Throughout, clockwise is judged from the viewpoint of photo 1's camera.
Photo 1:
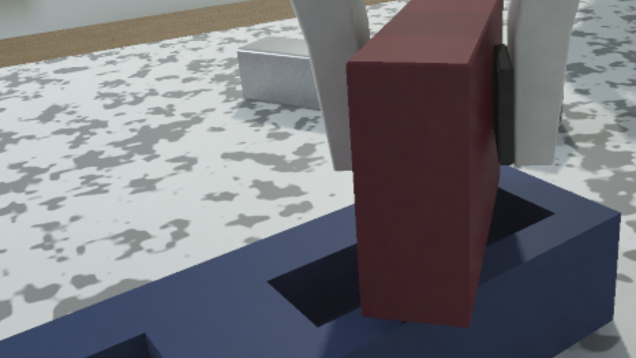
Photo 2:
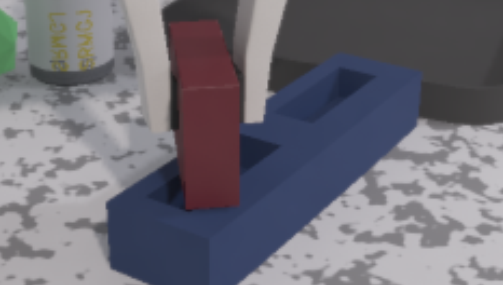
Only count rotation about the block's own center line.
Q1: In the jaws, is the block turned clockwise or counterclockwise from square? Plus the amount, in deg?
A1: 8 deg clockwise

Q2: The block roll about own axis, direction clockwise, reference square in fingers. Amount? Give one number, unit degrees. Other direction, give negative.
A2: 8

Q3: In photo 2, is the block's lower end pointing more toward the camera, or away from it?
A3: Away
